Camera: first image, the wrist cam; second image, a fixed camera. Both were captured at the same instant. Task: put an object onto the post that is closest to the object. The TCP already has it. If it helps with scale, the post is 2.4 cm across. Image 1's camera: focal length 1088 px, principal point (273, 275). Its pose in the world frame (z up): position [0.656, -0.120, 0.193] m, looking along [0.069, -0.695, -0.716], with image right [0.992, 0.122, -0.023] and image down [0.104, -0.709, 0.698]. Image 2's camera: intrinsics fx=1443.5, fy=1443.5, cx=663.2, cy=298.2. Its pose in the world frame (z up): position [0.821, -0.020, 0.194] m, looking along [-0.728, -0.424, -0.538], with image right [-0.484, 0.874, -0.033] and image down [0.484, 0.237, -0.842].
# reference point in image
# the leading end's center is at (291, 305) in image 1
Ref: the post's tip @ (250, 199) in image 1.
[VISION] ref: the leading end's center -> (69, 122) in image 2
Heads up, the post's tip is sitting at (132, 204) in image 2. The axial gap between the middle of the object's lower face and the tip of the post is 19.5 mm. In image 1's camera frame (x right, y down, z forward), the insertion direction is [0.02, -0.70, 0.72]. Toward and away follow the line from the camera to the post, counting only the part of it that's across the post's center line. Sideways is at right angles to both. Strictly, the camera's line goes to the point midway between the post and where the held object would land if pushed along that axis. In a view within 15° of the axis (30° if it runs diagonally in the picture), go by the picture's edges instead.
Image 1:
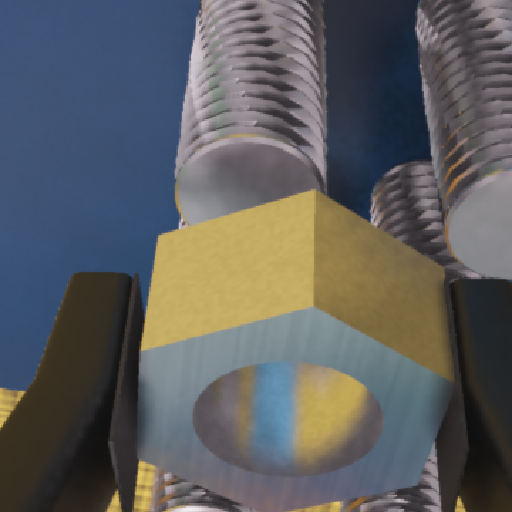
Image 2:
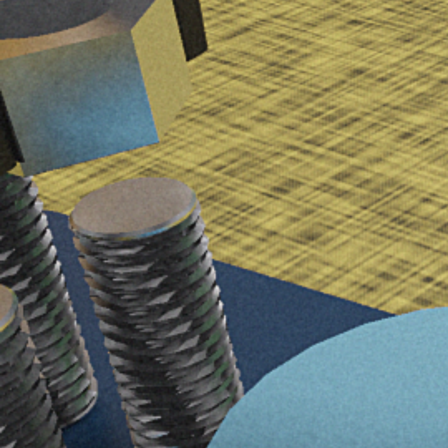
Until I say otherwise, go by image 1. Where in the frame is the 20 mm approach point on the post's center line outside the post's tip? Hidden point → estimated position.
(244, 293)

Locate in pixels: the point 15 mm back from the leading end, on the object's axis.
(288, 389)

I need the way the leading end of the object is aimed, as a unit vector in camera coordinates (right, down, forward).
[0.03, -0.71, 0.70]

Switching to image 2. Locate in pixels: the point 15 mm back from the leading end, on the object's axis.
(46, 42)

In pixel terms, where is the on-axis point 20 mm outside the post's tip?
(106, 106)

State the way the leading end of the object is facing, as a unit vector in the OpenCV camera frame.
[0.05, 0.85, 0.52]

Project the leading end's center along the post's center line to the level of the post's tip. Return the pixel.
(96, 217)

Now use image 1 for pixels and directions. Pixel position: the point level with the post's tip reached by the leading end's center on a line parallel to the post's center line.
(292, 214)

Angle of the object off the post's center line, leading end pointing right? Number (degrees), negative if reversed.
1

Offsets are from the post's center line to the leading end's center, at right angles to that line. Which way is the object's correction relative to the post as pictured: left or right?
Left

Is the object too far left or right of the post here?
right

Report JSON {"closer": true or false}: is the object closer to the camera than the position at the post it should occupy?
{"closer": false}

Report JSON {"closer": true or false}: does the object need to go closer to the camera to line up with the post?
{"closer": true}

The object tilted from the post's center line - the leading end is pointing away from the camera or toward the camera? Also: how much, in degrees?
Toward, 1°

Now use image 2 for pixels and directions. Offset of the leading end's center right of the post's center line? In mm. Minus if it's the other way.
-6.8
